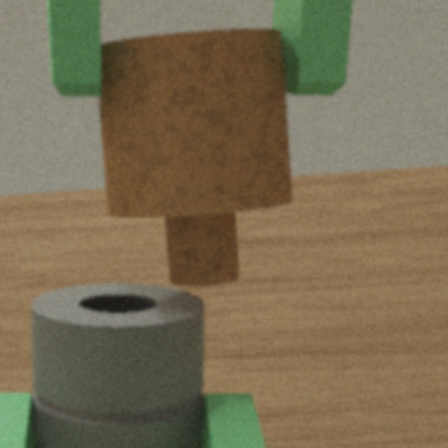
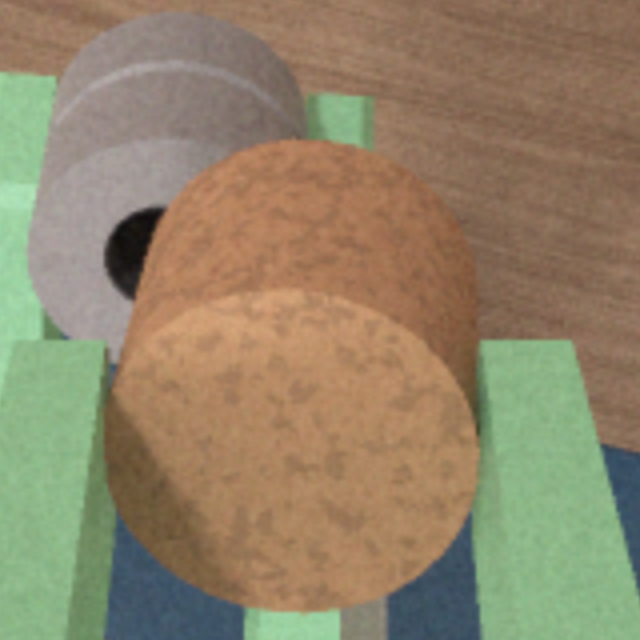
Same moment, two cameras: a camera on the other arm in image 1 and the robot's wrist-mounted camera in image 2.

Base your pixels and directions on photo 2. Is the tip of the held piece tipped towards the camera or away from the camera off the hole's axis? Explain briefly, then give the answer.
Tip at (318, 227)
30 mm back along its center line: (292, 424)
If it were straight, that would be at (322, 460)
The difference has a component of 32.4 px towards the camera
At about 11.24 px/mm, that's 32.4 / 11.24 = 2.9 mm
Its rear end leans asin(2.9 / 30) = 6° that way, so its tip points away from the camera
Final answer: away

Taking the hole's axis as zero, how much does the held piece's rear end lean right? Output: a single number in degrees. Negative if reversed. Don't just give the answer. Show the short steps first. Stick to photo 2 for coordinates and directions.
Tip at (318, 227)
30 mm back along its center line: (292, 424)
If it were straight, that would be at (322, 460)
The difference has a component of 31.7 px left
At about 14.17 px/mm, that's 31.7 / 14.17 = 2.2 mm
Its rear end leans asin(2.2 / 30) = 4° that way, so its tip points right
Final answer: -4

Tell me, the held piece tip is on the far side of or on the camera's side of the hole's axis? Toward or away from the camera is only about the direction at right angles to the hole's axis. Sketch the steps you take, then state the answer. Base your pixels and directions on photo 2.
Photo 2: tip at (318, 227), hole at (167, 259)
Photo 1: tip at (204, 281), hole at (118, 303)
Let g be the gap along the axis, d the offset away from photo 2's camera, and s the offset to the right in photo 2
s ≈ 12.5 mm
In photo 2 it looks -3.7 mm out along the axis: 0.56 g + 0.83 d - 0.05 s = -3.7
In photo 1 it looks 3.1 mm out along the axis: 0.97 g - 0.25 d + 0.01 s = 3.1
Solving: g = 1.8 mm, d = -4.9 mm
Final answer: camera's side
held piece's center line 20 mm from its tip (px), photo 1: (194, 140)
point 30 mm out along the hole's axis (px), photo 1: (118, 83)
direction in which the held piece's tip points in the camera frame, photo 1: [0.08, 0.99, 0.09]
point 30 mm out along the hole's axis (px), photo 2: (147, 491)
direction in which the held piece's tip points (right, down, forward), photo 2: [0.08, -0.39, 0.92]
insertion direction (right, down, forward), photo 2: [0.01, -0.48, 0.88]
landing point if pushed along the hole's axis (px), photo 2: (318, 215)
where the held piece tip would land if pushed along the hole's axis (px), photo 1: (204, 293)

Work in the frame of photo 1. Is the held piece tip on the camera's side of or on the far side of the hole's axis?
far side
